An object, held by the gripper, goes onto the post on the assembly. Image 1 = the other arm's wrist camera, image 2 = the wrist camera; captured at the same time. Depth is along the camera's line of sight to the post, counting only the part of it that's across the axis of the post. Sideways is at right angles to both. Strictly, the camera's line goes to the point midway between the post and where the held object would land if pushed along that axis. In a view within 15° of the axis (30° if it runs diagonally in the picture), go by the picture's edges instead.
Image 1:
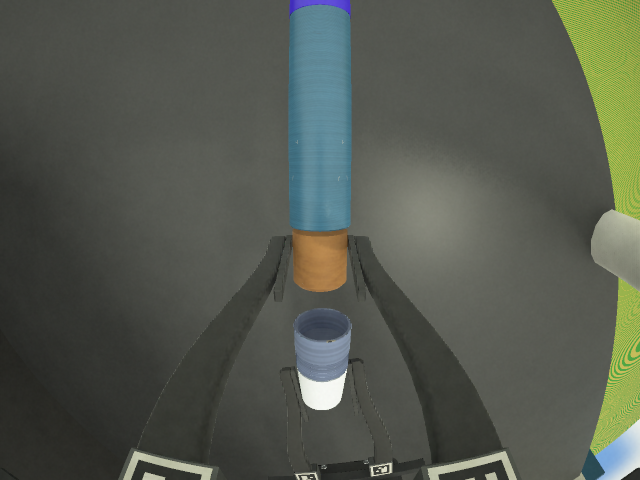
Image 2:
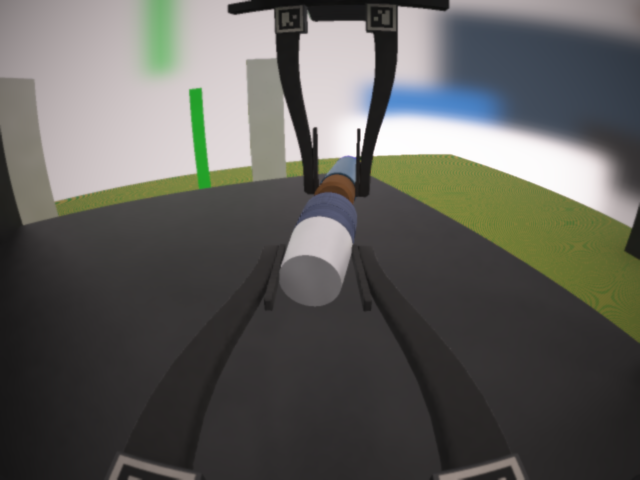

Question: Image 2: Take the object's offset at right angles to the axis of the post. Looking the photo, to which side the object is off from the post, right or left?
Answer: Right
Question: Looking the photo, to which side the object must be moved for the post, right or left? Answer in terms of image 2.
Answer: Left
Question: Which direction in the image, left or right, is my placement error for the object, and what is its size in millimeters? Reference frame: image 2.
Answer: Right, 2.0 mm
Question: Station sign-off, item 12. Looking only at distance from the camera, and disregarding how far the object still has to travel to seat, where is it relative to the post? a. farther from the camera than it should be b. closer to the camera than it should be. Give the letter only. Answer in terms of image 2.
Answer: a
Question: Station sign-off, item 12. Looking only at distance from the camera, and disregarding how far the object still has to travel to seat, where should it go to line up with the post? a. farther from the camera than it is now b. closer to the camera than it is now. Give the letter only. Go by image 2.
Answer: b
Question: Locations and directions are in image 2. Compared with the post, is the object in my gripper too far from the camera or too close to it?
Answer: It's too far from the camera.
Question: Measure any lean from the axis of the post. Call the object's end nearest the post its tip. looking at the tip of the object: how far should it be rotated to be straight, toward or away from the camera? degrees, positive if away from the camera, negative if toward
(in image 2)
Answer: +7°
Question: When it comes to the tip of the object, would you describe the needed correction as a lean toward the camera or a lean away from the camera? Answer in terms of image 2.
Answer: Away
